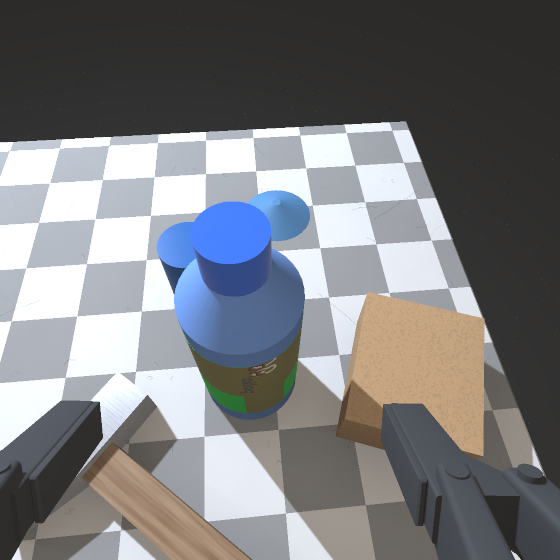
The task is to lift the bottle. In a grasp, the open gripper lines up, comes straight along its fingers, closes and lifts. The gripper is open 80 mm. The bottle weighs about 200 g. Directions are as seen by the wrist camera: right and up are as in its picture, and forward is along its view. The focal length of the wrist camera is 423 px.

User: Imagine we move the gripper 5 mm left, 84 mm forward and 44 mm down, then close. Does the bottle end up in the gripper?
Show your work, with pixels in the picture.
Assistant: Open fingertips: (163, 453) and (328, 454)
Their height above the table: 39 mm
Way in: clear.
Between the pads: nothing. They close 31 mm short of it.
Answer: No
